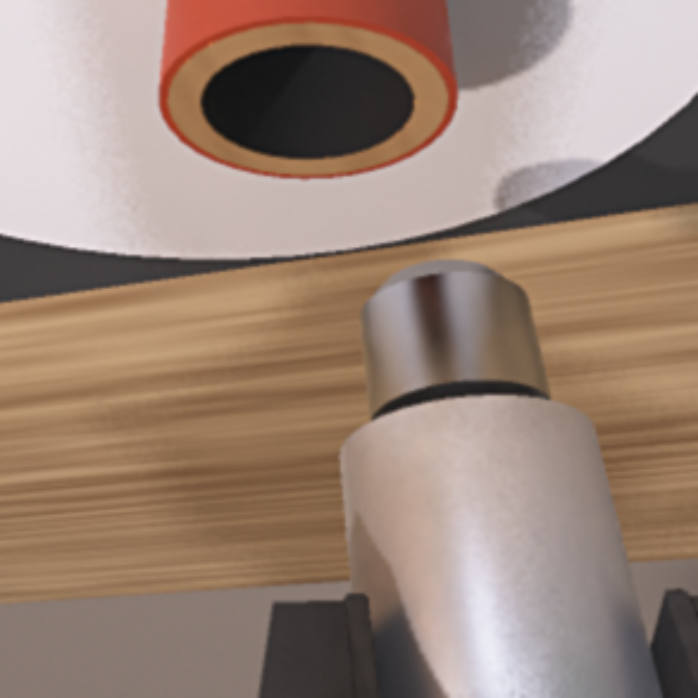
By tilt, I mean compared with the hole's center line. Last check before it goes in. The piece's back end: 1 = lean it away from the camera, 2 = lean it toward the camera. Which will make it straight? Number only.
1

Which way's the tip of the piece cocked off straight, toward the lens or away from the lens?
Away

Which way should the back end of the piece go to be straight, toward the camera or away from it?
Away from the camera, by 2°.

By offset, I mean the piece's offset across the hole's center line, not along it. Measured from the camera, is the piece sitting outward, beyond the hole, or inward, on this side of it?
Outward

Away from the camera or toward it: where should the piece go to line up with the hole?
Toward it

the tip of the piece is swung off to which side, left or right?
left

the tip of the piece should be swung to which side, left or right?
right

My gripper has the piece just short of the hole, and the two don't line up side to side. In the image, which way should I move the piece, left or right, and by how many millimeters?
Left, 10 mm

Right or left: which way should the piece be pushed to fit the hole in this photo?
It should be pushed to the left.

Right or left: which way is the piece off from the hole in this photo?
It's off to the right.
